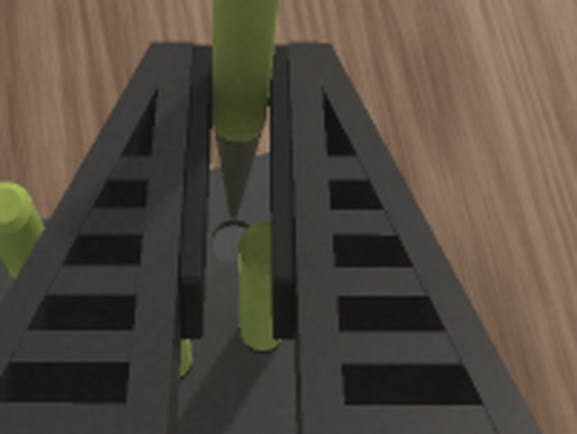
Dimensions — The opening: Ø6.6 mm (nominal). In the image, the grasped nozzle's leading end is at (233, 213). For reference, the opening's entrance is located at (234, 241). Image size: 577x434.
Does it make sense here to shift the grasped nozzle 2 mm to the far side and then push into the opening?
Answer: Not yet. That move goes the wrong way. Move the grasped nozzle 2 mm to the near side. Then guide it straight in.
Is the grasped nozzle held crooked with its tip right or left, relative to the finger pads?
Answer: Left
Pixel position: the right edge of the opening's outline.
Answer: (256, 240)
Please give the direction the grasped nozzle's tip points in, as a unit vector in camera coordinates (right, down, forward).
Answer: [-0.03, 0.40, 0.92]
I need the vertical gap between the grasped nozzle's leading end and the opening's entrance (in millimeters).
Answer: 7
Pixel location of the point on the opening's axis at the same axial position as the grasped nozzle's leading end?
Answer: (233, 226)
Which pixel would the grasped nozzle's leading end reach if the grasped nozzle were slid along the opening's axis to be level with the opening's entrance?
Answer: (233, 229)
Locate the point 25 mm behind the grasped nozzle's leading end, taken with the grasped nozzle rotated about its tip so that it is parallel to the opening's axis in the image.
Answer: (231, 146)
